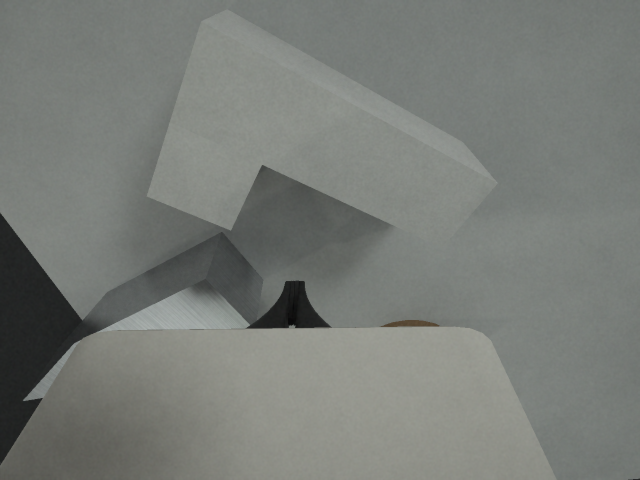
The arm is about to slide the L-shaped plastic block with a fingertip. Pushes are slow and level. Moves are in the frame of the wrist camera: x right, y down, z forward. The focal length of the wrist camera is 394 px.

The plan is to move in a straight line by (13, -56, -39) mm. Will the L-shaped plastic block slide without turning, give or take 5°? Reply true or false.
false

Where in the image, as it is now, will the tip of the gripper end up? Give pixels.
(328, 128)

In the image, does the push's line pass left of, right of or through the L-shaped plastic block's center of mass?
Right of it

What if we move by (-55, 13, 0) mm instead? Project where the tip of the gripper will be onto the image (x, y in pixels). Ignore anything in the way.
(166, 314)
